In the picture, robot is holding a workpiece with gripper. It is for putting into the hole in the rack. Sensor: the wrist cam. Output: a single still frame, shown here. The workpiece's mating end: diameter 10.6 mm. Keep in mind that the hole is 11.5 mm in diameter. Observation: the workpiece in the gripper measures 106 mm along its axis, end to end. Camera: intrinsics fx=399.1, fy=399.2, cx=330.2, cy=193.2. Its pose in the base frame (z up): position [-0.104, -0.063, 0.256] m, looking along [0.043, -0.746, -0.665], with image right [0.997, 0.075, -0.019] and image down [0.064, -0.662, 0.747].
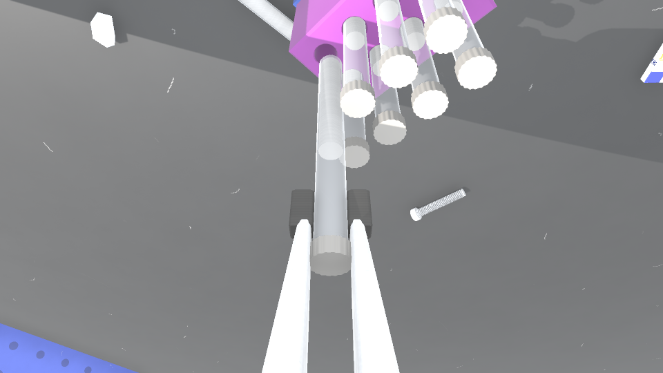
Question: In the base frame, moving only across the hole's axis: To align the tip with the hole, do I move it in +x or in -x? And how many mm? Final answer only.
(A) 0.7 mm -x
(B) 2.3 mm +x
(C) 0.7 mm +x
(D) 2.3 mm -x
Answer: D
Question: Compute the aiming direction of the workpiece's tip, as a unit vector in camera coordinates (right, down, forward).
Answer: [0.00, -0.75, 0.66]
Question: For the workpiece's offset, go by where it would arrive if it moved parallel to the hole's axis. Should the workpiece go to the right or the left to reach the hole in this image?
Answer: The left
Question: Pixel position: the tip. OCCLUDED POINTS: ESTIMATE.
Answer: [330, 64]
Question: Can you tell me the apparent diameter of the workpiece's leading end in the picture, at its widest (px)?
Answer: 21
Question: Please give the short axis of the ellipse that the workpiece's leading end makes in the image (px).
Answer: 18
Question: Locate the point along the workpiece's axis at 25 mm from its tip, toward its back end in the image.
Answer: [330, 96]
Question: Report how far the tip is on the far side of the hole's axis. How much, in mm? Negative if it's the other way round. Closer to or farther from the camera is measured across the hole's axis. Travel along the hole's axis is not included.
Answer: -4.4
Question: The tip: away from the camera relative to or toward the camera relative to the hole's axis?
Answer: toward
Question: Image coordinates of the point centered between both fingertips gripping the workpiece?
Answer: [330, 197]
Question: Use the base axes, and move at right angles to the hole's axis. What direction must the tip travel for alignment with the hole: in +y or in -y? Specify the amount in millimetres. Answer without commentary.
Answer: 4.5 mm -y
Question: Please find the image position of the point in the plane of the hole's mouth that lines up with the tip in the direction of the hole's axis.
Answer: [331, 47]
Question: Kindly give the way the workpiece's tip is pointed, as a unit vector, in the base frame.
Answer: [-0.02, 0.01, -1.00]
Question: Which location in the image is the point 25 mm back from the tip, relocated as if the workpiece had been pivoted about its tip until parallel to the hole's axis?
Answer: [329, 95]
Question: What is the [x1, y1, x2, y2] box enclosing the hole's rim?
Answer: [314, 44, 337, 65]
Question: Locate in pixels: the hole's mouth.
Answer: [325, 55]
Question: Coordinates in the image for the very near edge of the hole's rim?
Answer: [326, 44]
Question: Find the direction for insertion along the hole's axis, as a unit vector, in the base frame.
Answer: [0.00, 0.00, -1.00]
